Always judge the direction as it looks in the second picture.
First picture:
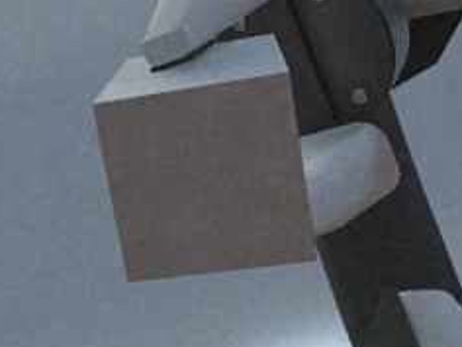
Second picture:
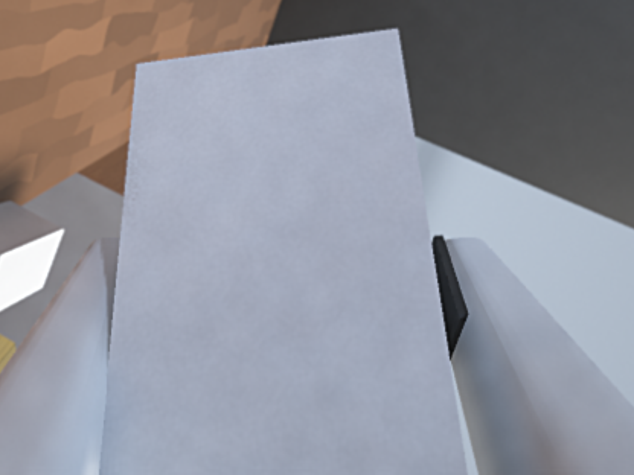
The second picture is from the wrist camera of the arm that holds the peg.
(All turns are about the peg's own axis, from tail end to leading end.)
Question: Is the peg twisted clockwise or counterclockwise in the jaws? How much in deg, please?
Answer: counterclockwise, 13 deg

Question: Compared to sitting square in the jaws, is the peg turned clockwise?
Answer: no

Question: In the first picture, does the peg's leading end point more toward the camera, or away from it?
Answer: toward

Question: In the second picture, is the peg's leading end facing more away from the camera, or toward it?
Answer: away
